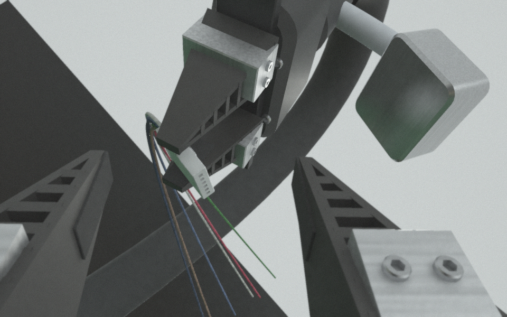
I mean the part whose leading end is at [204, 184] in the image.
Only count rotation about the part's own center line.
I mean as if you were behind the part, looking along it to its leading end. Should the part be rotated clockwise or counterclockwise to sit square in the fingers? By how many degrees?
13° counterclockwise
